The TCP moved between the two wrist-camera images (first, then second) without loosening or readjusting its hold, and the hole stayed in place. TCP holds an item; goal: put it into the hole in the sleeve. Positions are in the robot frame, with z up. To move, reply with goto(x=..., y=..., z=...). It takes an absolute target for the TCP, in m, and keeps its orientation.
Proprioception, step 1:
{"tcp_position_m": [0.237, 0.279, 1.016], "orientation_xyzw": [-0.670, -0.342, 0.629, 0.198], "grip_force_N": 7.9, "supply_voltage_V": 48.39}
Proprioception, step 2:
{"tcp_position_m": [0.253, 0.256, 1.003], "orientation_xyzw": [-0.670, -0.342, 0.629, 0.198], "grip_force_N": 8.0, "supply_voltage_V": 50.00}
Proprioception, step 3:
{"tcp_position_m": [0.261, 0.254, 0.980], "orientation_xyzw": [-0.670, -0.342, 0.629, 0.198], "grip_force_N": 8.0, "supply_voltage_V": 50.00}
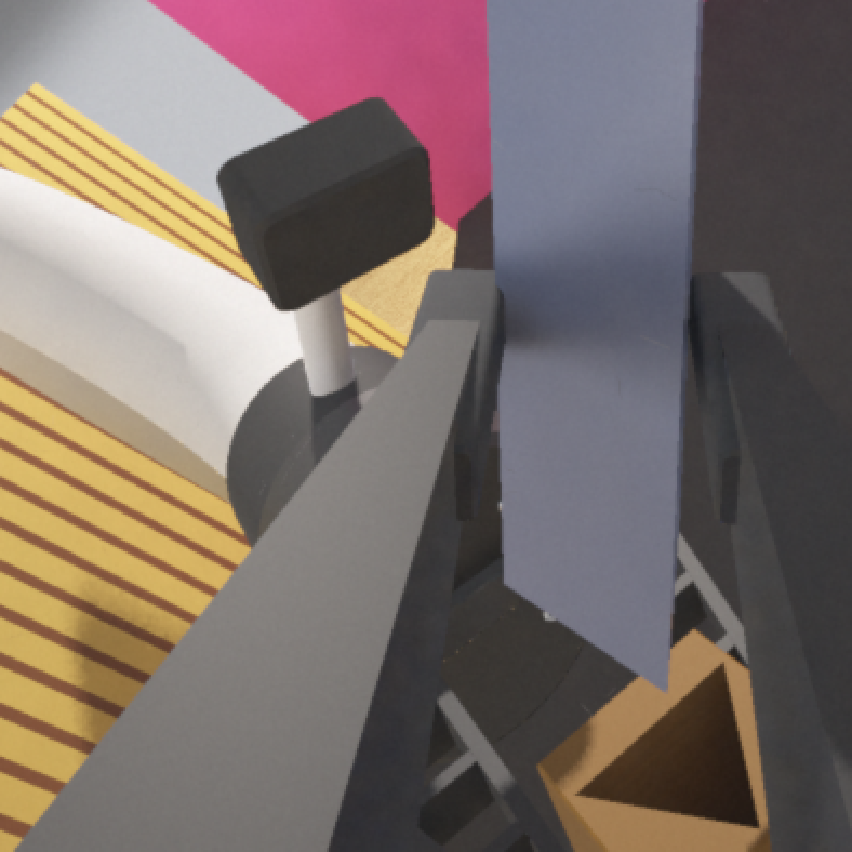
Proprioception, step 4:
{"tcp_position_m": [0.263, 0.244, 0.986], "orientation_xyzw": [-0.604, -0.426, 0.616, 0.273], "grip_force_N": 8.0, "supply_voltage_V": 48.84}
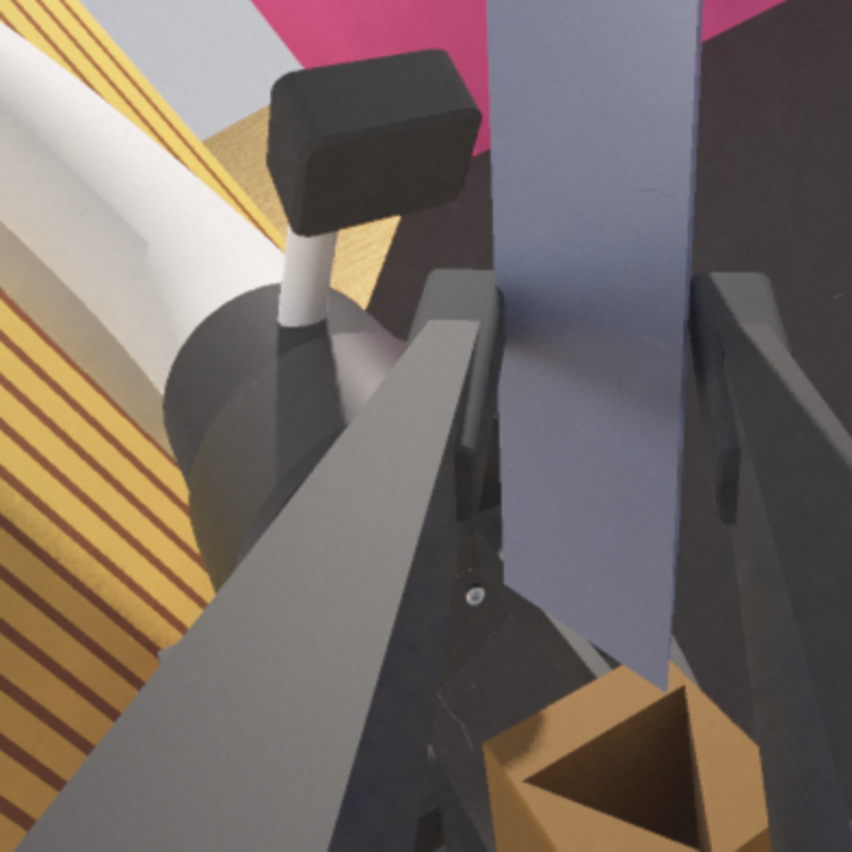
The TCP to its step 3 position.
goto(x=0.261, y=0.254, z=0.980)
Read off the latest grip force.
8.0 N
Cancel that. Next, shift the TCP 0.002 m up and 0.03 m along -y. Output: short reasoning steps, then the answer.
Now at [0.263, 0.244, 0.986]
Move by [0.000, -0.030, 0.002]
x: 0.263 + 0.000 = 0.263
y: 0.244 - 0.030 = 0.214
z: 0.986 + 0.002 = 0.988
So: goto(x=0.263, y=0.214, z=0.988)
